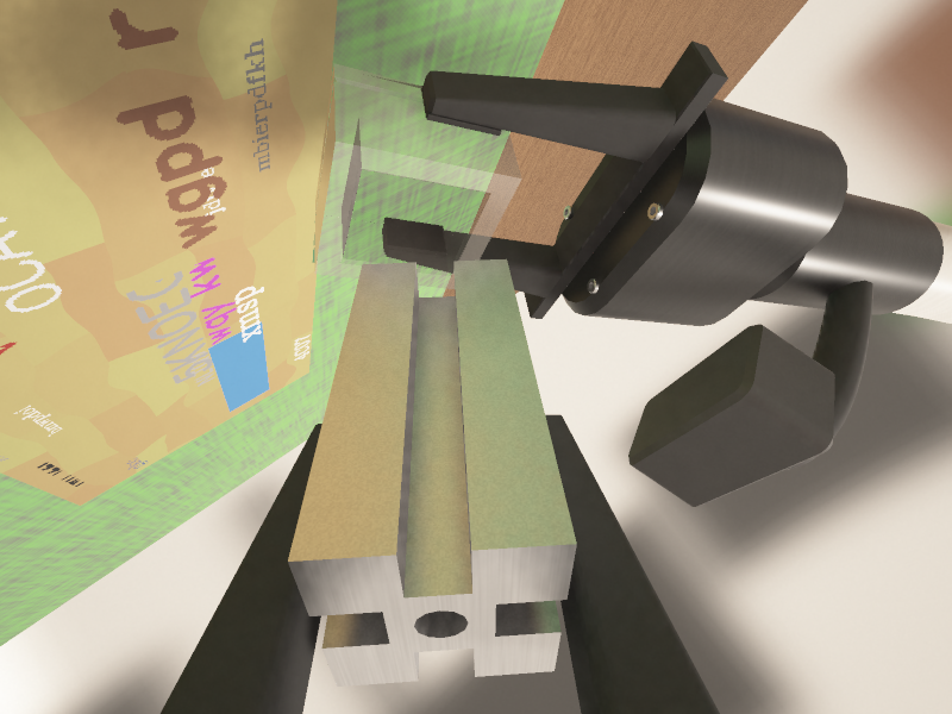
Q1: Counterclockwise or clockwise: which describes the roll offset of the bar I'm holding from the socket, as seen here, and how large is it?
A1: Counterclockwise, 18°.
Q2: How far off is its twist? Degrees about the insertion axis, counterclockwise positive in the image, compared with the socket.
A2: +18
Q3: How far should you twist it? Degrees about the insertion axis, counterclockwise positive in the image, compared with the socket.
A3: -18
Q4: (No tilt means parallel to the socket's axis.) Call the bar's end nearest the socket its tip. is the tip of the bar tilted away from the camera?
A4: yes
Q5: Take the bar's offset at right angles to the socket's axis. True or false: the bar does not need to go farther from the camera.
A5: False
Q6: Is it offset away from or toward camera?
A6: Toward
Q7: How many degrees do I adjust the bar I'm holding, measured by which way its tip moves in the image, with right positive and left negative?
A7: -4°
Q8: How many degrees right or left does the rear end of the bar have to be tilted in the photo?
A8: 4° right.
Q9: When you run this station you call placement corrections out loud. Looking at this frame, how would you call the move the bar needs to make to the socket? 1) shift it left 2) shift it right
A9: 1
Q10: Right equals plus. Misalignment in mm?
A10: 3.8 mm
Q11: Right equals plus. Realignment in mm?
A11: -3.8 mm
